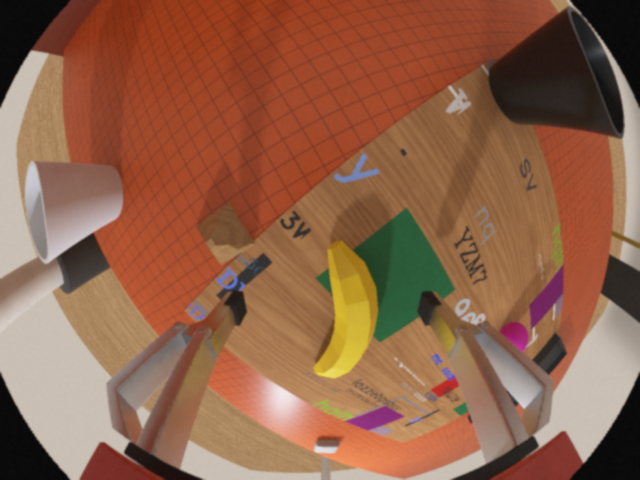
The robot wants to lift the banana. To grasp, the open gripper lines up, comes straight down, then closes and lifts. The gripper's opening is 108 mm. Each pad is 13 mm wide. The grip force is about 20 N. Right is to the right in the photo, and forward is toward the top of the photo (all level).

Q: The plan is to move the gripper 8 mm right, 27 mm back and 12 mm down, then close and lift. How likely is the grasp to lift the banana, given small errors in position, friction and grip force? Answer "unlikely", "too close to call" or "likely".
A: likely

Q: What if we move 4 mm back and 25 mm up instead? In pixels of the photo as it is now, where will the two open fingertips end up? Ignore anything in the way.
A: (232, 333) and (433, 332)

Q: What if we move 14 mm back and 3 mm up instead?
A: (247, 322) and (416, 322)
